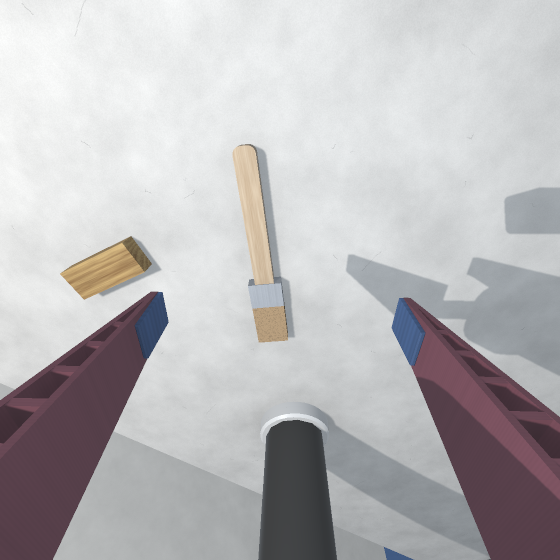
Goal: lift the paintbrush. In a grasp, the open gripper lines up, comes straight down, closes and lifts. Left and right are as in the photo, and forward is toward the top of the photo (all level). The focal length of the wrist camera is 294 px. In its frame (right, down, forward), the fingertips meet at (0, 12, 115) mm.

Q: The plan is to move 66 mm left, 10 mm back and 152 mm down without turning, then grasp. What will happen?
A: A finger hits the paintbrush on the way in.

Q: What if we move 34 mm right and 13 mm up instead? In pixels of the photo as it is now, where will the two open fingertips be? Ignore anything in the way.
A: (249, 329) and (504, 336)

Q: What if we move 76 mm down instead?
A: (209, 236) and (354, 240)

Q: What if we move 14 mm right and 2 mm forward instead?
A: (201, 304) and (432, 310)

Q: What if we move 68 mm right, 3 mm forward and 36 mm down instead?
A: (330, 260) and (513, 264)
